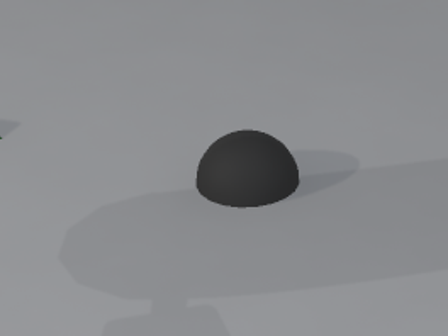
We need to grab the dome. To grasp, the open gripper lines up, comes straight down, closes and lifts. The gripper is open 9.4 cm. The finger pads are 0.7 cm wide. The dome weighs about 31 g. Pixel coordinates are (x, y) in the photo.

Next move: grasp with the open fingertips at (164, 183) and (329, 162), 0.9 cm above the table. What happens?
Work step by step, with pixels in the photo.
Way in: clear.
The fingers overlap it by 2.1 cm from their tips.
Width at the pads: 5.4 cm
Once gripped, the pads press on it about 25° from head-on.
Weight: about 31 g
Center of mass: (247, 164), 0.5 cm horizontally from the middle of where it's gripped
The pads can hold that.
Answer: It's held firmly, and lifts cleanly.
